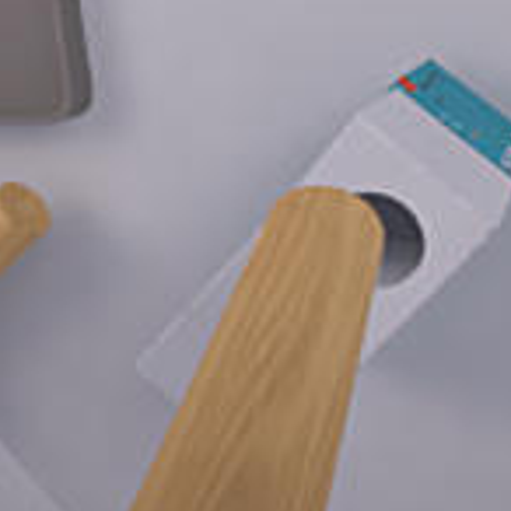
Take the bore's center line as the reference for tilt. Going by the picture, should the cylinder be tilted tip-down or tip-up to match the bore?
tip-down

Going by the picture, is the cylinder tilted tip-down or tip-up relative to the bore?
tip-up

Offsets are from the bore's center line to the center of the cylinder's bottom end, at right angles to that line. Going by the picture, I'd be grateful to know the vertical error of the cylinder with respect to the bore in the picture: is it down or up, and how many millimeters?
Up, 9.7 mm

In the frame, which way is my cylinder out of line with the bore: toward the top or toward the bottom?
top

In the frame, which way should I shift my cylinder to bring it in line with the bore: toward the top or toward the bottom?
bottom

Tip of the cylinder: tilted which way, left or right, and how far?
8.5° to the left
